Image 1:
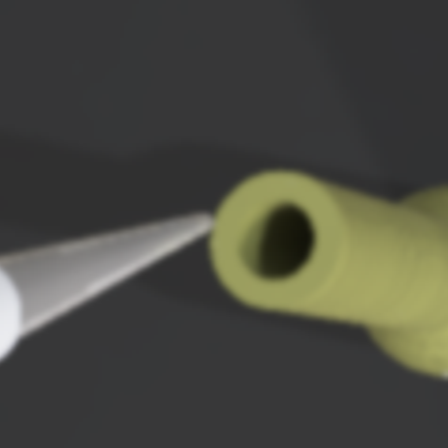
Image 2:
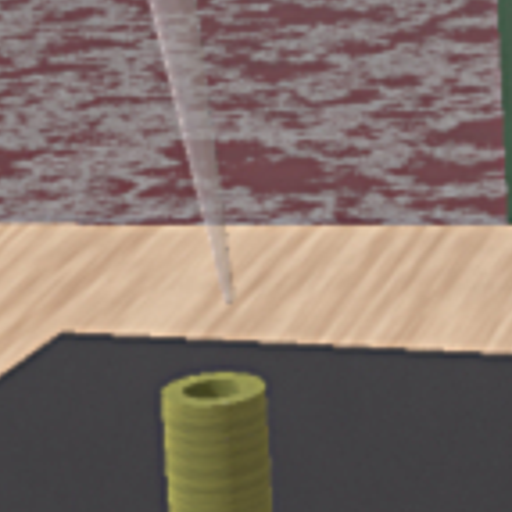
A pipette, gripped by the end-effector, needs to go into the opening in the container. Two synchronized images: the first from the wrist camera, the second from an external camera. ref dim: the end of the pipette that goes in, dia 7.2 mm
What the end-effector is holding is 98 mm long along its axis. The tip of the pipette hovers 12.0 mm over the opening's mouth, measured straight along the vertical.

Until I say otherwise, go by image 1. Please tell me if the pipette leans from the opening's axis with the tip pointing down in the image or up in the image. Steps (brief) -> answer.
Tip at (205, 221)
30 mm back along its center line: (80, 268)
If it were straight, that would be at (75, 191)
The difference has a component of 74.7 px down in the image
At about 11.55 px/mm, that's 74.7 / 11.55 = 6.5 mm
Its tail end leans asin(6.5 / 30) = 13° that way, so its tip points up in the image
Final answer: up

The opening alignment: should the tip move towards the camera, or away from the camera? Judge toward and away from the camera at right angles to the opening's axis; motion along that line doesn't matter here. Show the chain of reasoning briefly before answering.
Image 1: tip at (205, 221), opening at (275, 240)
Image 2: tip at (229, 301), opening at (213, 389)
Let g be the gap along the axis, d the offset away from image 1's camera, and s the offset downward in image 1
s ≈ -0.3 mm
In image 1 it looks 7.0 mm out along the axis: 0.35 g + 0.94 d = 7.0
In image 2 it looks 11.6 mm out along the axis: 0.95 g + 0.09 d + 0.3 s = 11.6
Solving: g = 12.0 mm, d = 3.0 mm
Final answer: towards

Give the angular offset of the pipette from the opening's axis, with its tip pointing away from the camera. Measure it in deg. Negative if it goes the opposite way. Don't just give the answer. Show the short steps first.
Tip at (205, 221)
30 mm back along its center line: (80, 268)
If it were straight, that would be at (75, 191)
The difference has a component of 19.8 px towards the camera
At about 10.4 px/mm, that's 19.8 / 10.4 = 1.9 mm
Its tail end leans asin(1.9 / 30) = 4° that way, so its tip points away from the camera
Final answer: 4

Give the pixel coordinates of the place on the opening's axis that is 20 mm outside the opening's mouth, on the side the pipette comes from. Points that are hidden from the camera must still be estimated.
(201, 223)

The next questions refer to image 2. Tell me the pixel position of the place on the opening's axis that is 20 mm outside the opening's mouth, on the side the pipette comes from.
(204, 247)

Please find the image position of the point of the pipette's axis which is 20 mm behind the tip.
(202, 157)

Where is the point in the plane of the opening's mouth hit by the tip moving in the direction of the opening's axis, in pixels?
(235, 385)

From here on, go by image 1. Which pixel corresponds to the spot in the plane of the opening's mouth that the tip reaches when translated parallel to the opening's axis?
(249, 231)

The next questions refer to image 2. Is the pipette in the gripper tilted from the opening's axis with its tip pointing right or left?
right
